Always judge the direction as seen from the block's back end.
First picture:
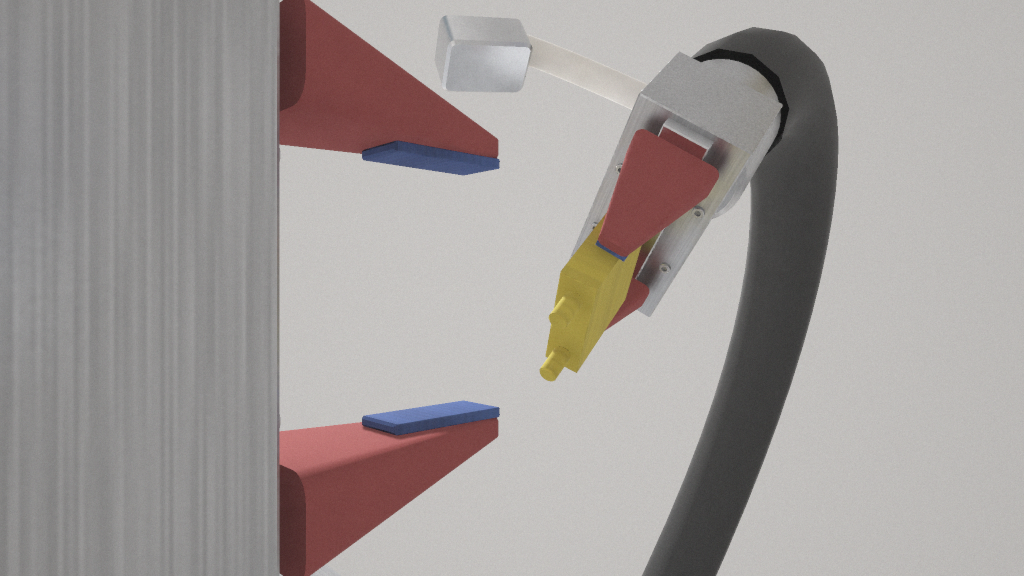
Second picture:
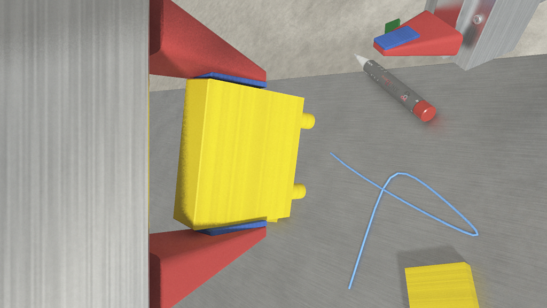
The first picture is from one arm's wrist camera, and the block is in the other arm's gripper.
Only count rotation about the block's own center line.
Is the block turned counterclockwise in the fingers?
no
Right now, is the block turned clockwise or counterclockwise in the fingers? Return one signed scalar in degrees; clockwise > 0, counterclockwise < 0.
8.3
